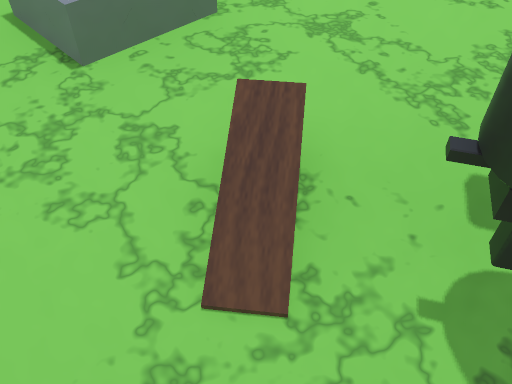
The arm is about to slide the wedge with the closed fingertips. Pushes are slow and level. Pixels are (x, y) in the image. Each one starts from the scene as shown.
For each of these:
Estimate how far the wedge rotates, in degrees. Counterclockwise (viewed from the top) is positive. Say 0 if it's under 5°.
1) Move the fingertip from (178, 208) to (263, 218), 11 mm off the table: 33
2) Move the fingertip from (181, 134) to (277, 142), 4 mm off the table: -39
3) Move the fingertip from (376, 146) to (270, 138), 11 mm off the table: 31
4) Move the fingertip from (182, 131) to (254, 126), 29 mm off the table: -20
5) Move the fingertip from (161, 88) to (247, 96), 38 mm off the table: -14
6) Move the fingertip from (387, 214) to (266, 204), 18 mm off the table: -26
